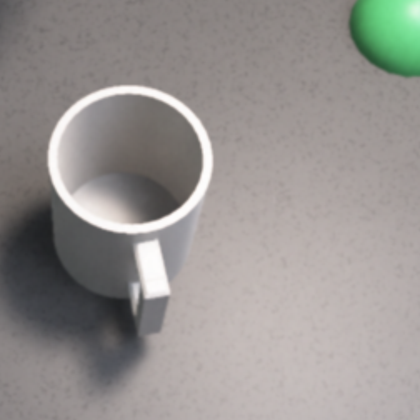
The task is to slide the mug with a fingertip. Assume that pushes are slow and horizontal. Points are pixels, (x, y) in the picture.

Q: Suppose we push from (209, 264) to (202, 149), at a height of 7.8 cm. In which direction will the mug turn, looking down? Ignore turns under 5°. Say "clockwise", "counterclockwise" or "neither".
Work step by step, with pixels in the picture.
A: In the picture, it goes mostly up.
The center of mass is at (128, 213). Projected to the push's height, it's at (131, 183).
The push's line passes right of the center of mass.
Pushing up, right of the center of mass, turns it counterclockwise.
Answer: counterclockwise
